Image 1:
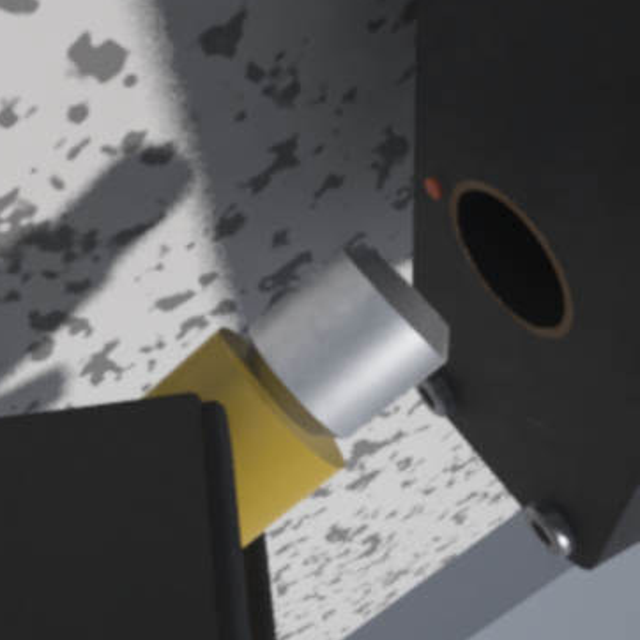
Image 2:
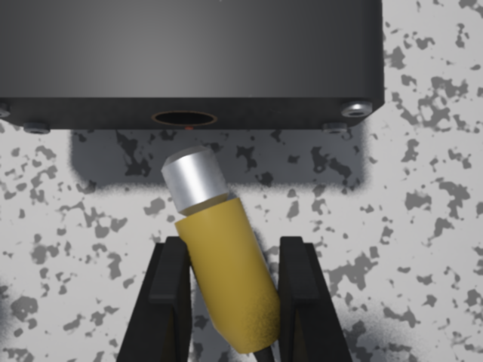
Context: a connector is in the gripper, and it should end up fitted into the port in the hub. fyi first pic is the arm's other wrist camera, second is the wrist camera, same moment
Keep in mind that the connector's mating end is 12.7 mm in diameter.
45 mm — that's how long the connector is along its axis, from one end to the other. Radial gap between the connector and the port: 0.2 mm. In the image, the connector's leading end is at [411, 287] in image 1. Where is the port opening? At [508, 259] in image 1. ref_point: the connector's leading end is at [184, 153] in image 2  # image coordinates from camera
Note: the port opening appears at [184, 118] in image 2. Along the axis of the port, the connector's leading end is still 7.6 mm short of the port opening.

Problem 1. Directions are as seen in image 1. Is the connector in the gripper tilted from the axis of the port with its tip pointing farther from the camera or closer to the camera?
closer
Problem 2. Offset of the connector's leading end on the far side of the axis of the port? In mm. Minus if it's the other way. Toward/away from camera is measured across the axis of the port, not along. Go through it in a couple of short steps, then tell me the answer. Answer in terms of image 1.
Image 1: tip at [411, 287], port at [508, 259]
Image 2: tip at [184, 153], port at [184, 118]
Let g be the gap along the axis, d the offset away from image 1's camera, and s the offset downward in image 1
s ≈ -2.0 mm
In image 1 it looks 7.3 mm out along the axis: 0.92 g + 0.39 d = 7.3
In image 2 it looks 0.1 mm across the axis (right is positive): 0.94 d + 0.33 s = 0.1
Solving: g = 7.6 mm, d = 0.8 mm
Answer: 0.8
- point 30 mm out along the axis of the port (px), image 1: [189, 445]
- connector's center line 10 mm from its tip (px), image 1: [317, 365]
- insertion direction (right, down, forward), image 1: [0.86, -0.51, 0.00]
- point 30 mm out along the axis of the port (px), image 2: [183, 253]
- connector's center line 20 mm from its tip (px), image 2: [216, 235]
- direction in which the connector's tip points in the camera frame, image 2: [-0.37, -0.93, 0.08]
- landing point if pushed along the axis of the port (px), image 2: [184, 120]
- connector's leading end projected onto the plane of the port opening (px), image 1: [491, 240]
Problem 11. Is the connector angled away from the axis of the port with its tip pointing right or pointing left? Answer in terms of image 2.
left
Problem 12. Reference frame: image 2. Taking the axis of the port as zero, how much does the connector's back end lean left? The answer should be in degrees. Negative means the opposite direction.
-22
